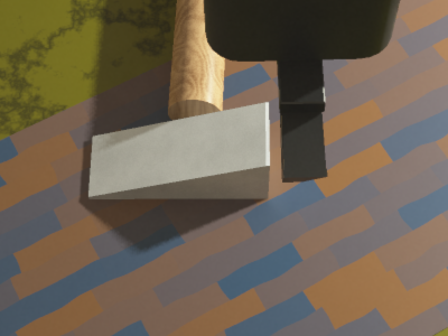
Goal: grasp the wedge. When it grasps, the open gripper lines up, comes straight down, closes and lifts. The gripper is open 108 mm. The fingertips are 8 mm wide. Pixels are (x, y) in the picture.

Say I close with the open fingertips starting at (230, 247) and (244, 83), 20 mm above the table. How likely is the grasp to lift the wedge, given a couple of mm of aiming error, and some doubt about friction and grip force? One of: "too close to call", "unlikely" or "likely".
likely
